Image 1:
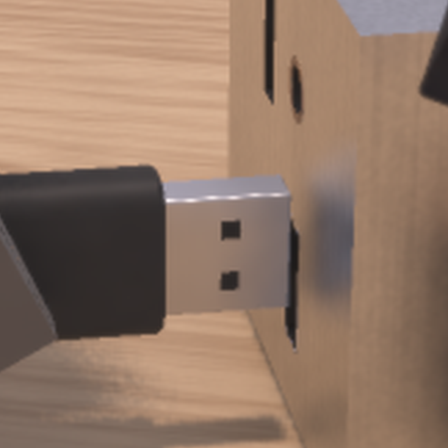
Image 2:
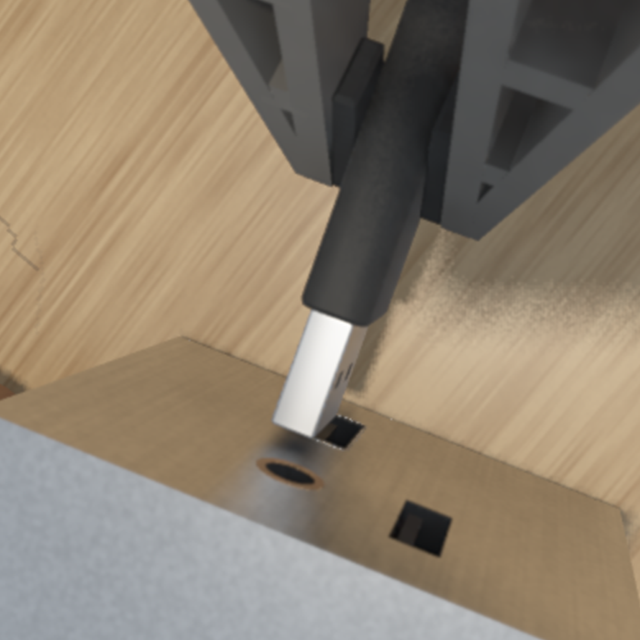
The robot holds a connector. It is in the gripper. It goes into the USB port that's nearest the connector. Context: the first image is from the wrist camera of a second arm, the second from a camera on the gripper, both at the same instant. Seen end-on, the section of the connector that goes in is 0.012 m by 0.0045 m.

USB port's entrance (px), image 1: [292, 282]
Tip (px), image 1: [285, 241]
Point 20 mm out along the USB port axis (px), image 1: [86, 296]
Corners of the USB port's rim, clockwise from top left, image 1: [288, 212], [299, 235], [296, 352], [285, 328]
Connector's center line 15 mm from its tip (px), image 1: [128, 251]
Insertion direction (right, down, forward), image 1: [1.00, -0.06, 0.07]
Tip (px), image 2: [304, 419]
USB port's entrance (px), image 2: [333, 428]
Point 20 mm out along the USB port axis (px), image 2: [397, 253]
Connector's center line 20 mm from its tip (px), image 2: [370, 235]
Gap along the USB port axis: 1.3 mm
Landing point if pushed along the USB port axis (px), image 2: [300, 431]
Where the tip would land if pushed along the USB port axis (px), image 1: [299, 240]
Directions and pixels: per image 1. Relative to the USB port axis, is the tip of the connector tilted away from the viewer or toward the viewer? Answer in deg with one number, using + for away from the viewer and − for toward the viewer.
0
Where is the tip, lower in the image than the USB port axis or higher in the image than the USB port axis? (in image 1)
Higher
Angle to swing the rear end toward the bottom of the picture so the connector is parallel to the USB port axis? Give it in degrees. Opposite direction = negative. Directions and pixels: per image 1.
0
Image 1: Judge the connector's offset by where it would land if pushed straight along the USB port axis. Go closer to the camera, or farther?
Farther.
